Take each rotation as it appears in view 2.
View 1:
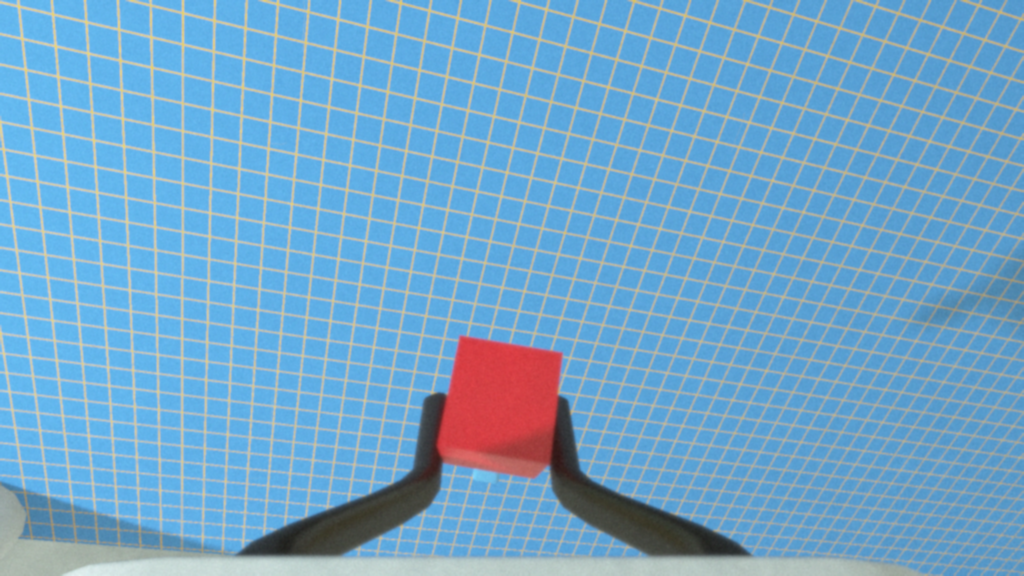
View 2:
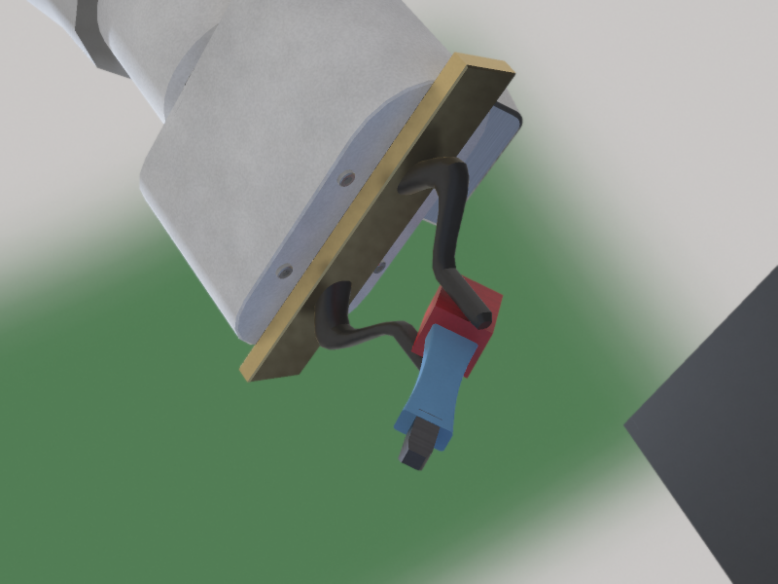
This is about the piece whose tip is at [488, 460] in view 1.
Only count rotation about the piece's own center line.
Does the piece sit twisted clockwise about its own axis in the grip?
no
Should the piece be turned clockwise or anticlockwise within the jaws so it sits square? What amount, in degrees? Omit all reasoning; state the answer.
8.8° clockwise
